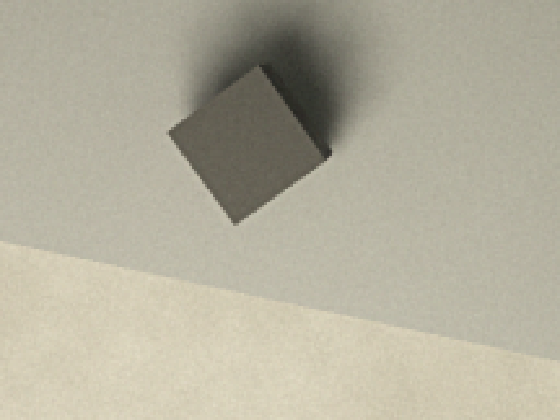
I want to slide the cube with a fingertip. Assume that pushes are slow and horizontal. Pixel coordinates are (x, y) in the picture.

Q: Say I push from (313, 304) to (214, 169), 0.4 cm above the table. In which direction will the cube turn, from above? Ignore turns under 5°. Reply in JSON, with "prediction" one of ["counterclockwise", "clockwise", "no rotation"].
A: {"prediction": "clockwise"}
